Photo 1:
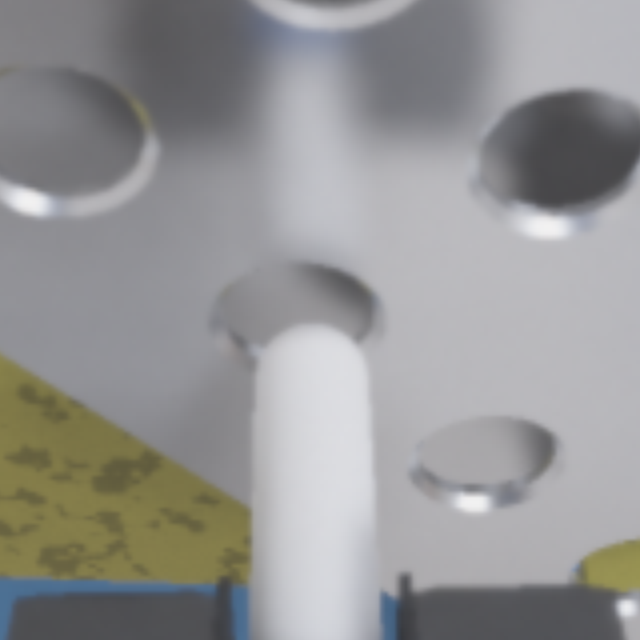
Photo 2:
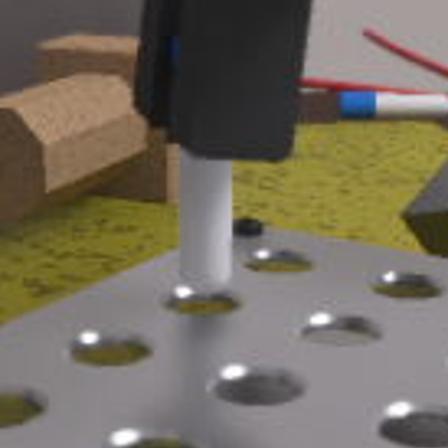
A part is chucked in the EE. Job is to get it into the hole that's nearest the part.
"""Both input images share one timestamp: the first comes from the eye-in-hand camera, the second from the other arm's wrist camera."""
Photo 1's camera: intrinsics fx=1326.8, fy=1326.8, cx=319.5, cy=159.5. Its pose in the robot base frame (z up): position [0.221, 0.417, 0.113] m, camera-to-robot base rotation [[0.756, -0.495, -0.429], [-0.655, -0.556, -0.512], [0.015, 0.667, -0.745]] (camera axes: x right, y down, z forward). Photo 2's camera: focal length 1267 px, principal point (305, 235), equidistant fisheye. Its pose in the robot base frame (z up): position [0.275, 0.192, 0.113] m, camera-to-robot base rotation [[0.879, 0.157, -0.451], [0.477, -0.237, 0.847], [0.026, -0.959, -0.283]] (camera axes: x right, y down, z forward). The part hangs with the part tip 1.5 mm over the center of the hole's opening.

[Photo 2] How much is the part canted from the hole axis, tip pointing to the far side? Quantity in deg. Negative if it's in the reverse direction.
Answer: 0
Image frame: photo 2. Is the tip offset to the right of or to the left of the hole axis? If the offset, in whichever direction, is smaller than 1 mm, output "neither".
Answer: neither
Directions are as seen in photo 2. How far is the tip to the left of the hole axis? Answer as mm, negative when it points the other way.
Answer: -0.3
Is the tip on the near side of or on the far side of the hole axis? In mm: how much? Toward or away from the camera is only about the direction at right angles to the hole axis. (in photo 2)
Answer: Near side, 1.0 mm
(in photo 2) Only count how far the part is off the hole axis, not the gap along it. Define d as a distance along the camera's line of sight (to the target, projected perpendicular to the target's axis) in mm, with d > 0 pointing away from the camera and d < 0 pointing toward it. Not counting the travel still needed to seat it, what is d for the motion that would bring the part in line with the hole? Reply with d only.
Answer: 1.0
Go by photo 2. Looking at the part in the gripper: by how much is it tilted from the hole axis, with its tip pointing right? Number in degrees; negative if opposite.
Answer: 0
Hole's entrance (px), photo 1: (297, 323)
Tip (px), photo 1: (311, 338)
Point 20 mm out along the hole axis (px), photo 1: (298, 548)
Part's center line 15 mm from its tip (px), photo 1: (313, 503)
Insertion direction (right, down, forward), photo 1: [-0.01, -0.67, 0.74]
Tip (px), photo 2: (204, 294)
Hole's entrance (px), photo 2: (202, 300)
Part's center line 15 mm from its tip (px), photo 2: (205, 205)
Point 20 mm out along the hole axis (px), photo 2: (203, 182)
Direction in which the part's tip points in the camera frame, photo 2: [-0.03, 0.96, 0.28]
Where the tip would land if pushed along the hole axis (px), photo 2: (204, 302)
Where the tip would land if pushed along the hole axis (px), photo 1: (310, 323)
